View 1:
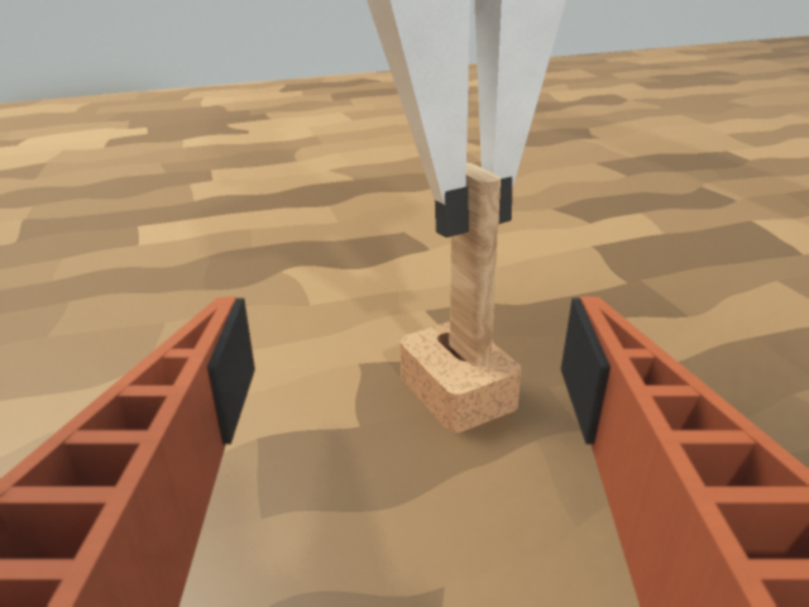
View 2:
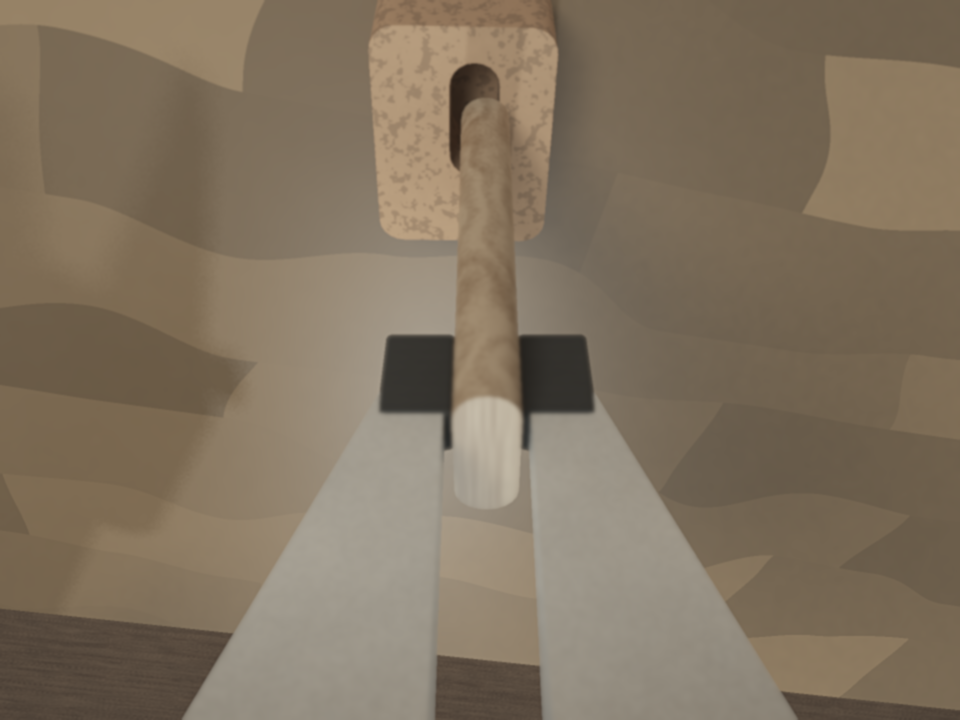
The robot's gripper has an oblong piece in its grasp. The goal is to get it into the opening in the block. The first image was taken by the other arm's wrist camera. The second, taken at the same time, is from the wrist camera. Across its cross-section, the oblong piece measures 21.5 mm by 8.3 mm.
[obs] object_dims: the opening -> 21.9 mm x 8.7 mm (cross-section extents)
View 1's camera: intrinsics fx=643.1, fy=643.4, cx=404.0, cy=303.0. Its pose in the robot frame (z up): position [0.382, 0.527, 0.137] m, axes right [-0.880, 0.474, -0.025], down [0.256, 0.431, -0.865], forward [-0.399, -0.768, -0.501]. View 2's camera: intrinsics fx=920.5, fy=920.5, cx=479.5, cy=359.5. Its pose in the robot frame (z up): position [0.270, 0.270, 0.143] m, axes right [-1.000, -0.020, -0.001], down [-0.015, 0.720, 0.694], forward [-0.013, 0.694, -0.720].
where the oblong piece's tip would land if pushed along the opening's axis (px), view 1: [469, 352]
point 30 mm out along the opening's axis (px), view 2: [472, 221]

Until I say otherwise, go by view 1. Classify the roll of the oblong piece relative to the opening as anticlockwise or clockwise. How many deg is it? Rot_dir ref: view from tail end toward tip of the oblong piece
1° anticlockwise
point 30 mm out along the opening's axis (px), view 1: [457, 278]
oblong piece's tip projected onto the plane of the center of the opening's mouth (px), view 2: [485, 152]
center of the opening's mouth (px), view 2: [474, 121]
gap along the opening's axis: 0.1 mm
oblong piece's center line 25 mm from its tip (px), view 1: [471, 295]

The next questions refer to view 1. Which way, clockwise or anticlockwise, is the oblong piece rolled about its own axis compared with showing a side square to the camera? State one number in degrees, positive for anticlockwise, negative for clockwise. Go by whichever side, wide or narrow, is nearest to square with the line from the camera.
35

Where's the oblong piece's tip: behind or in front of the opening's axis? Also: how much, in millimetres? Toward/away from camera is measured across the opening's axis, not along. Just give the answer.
3.8 mm in front

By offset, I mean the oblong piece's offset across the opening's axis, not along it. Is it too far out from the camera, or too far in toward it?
Too far in toward the camera, 3.8 mm.
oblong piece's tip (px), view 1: [469, 352]
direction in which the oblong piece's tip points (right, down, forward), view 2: [0.00, -0.69, 0.72]
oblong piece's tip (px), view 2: [485, 152]

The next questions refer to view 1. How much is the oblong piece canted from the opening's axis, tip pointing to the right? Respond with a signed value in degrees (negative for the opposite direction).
0

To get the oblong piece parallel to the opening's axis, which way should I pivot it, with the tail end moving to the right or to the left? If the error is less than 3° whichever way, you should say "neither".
neither
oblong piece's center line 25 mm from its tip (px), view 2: [485, 235]
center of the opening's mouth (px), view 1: [456, 346]
